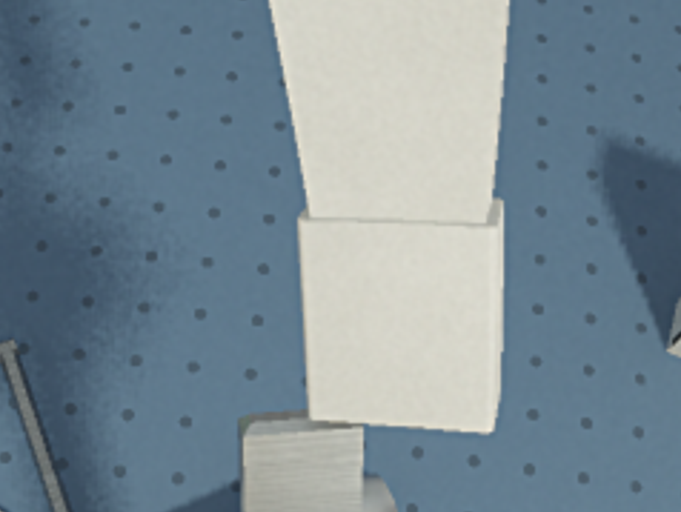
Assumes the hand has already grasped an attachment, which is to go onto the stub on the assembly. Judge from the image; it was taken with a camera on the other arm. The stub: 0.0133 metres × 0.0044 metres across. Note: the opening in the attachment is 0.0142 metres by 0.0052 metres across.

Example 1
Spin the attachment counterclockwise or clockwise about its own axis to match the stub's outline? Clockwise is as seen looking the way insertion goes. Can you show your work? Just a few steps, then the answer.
Across its leading end, its midline runs from [317, 399] to [496, 412]
Matched to the stub, that would run from [317, 415] to [492, 396]
So it's rolled about 23° clockwise
So: counterclockwise
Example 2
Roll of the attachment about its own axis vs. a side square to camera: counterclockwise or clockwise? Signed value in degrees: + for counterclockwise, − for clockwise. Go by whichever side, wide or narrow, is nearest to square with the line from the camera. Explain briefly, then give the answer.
Across its leading end, its midline runs from [317, 399] to [496, 412]
Square to the camera, that would run from [315, 404] to [496, 406]
So it's rolled about 8° clockwise
So: -8
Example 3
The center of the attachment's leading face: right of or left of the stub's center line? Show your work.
Leading end at [406, 405], stub at [300, 414]
Gap along the axis ≈ 0.6 mm
Pushed straight on, it lands at [406, 410]
Its miss has a component of 105.9 px right
Scale that way ≈ 9.08 px/mm
Offset = 105.9 / 9.08 = 11.7 mm
So: right
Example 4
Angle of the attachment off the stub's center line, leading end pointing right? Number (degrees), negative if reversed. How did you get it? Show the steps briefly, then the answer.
Leading end at [406, 405]
30 mm back along its center line: [400, 136]
If it were straight, that would be at [412, 137]
The difference has a component of 12.1 px left
At about 9.99 px/mm, that's 12.1 / 9.99 = 1.2 mm
Its rear end leans asin(1.2 / 30) = 2° that way, so its leading end points right
So: 2
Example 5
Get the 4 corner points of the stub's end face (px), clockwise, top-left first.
[248, 414], [347, 406], [351, 414], [251, 422]
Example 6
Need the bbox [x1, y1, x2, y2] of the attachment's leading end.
[306, 379, 500, 435]
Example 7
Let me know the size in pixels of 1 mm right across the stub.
9.1
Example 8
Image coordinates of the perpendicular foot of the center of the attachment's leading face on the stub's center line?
[300, 409]
